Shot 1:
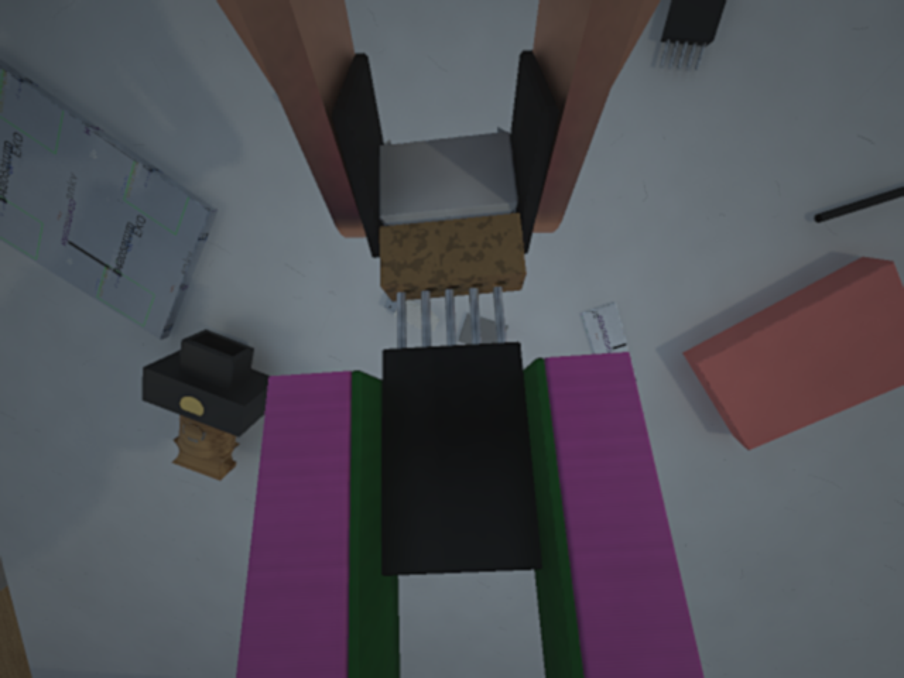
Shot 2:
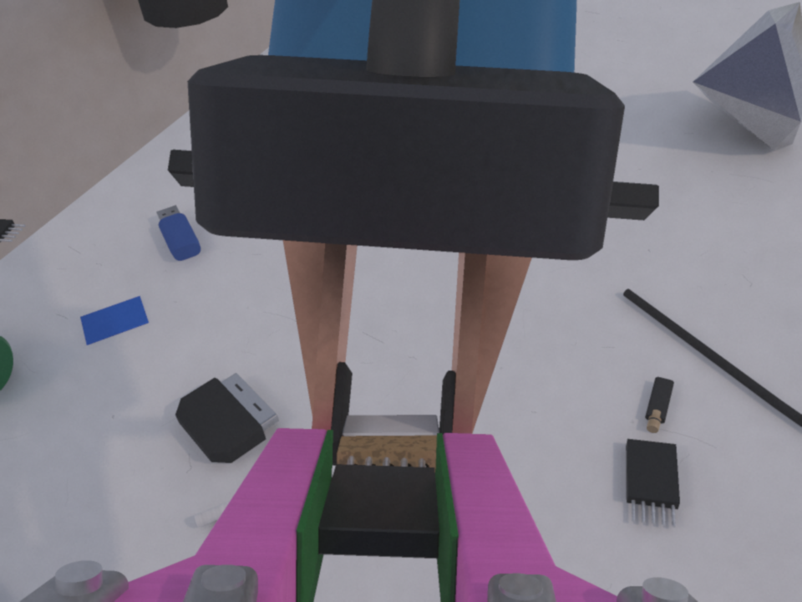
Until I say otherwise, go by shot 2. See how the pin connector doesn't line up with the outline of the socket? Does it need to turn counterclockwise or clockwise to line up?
counterclockwise

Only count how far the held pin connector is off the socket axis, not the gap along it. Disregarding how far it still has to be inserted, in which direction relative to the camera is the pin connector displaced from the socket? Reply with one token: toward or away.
toward

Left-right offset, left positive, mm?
0.8 mm
